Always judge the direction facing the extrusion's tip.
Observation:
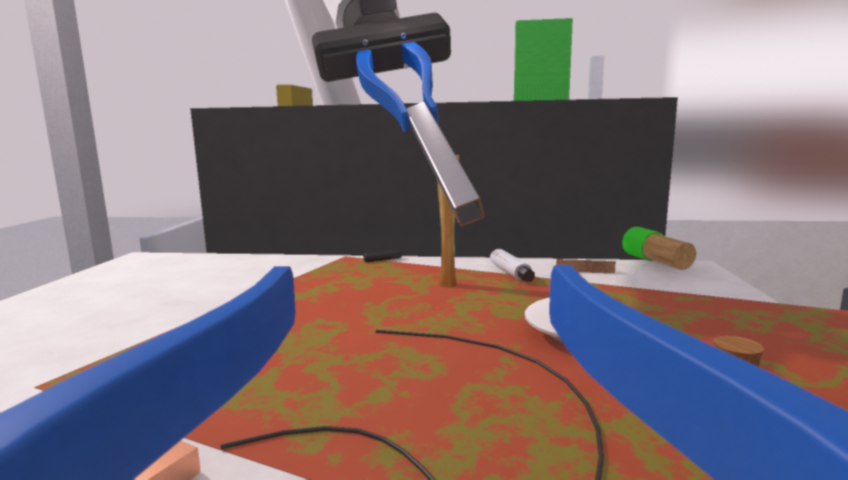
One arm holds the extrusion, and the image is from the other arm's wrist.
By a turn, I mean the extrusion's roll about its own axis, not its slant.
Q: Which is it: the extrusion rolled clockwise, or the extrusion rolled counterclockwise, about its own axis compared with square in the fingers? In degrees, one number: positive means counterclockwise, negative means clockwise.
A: 12
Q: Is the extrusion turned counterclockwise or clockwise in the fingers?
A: counterclockwise
